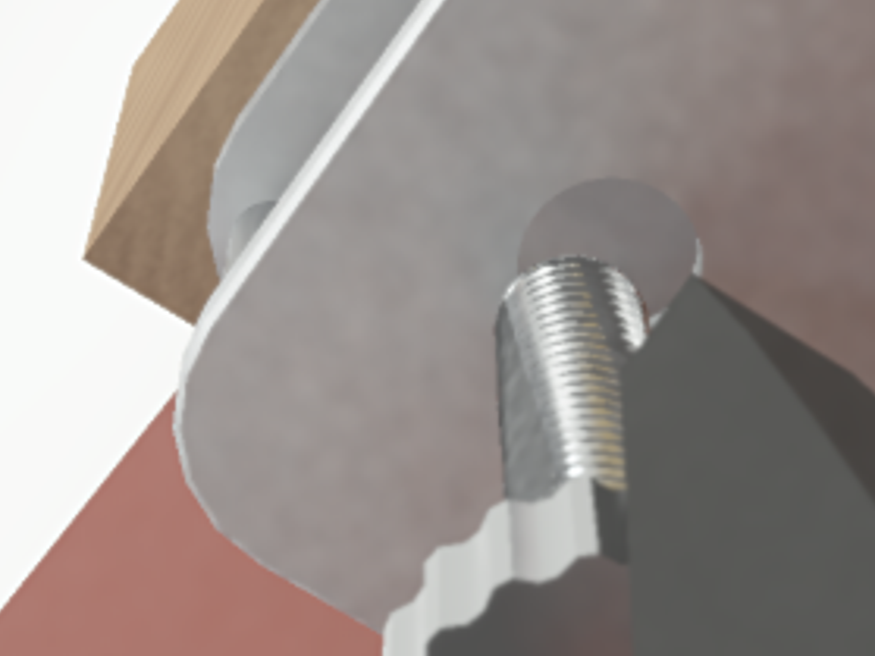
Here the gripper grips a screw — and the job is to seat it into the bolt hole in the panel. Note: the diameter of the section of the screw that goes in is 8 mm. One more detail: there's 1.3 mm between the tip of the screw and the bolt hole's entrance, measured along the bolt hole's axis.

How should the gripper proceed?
Move the screw 2 mm right and 3 mm towards the camera. Then slide it straight in.
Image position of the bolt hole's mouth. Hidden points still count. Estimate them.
(610, 264)
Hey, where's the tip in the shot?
(571, 324)
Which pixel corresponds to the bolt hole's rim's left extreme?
(517, 275)
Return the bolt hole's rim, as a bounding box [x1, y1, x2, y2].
[517, 178, 702, 350]
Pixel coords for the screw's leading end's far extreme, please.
(579, 393)
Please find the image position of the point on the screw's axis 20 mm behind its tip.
(587, 474)
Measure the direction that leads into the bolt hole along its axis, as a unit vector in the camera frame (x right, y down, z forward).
[-0.14, -0.28, 0.95]
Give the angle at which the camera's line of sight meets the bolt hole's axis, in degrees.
21
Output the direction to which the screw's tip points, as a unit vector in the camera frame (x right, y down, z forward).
[-0.15, -0.26, 0.96]
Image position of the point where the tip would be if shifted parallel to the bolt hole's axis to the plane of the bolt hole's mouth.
(570, 315)
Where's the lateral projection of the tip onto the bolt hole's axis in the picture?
(611, 273)
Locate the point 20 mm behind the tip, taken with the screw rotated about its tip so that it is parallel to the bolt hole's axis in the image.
(586, 484)
